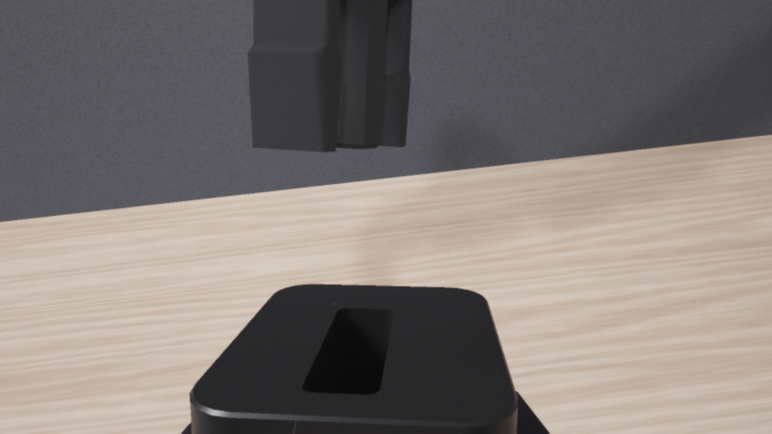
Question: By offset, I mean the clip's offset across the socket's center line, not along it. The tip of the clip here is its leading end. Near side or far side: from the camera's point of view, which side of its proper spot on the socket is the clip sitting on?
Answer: Near side

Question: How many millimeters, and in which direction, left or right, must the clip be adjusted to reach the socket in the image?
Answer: 1.5 mm, right

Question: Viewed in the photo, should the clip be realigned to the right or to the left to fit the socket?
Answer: Right

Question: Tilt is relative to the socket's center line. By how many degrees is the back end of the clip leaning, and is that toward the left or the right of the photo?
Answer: 2°, toward the right.
